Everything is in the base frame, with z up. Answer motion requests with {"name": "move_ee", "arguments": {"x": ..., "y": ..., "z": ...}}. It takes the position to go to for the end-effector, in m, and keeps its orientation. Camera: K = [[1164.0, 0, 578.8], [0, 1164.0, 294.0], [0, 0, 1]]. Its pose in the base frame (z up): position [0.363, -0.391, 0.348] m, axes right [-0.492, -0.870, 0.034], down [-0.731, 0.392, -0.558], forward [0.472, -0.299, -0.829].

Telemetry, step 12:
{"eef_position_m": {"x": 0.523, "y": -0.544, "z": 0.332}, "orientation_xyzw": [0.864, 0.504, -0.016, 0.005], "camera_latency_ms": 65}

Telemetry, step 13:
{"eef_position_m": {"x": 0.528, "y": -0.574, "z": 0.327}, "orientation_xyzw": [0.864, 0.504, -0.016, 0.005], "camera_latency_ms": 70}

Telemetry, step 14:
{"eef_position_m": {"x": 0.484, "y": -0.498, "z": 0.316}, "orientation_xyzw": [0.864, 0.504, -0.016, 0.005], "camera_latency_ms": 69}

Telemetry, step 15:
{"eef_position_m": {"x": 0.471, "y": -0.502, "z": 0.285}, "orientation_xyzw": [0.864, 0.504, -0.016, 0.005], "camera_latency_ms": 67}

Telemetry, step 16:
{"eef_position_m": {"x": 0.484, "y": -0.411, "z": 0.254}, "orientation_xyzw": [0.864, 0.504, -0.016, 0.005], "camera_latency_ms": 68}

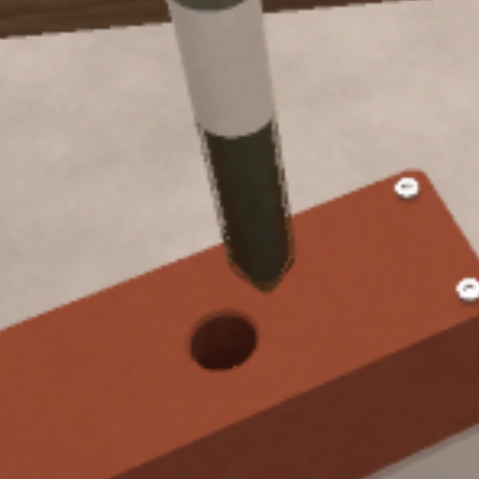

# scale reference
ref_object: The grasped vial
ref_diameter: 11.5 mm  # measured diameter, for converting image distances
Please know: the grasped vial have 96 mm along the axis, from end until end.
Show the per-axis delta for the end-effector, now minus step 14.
{"x": 0.000, "y": 0.087, "z": -0.062}
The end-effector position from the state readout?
{"x": 0.484, "y": -0.411, "z": 0.254}
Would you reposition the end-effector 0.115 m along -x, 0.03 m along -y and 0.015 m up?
{"name": "move_ee", "arguments": {"x": 0.369, "y": -0.441, "z": 0.269}}
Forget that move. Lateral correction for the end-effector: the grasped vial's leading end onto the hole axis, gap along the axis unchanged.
{"name": "move_ee", "arguments": {"x": 0.492, "y": -0.401, "z": 0.254}}
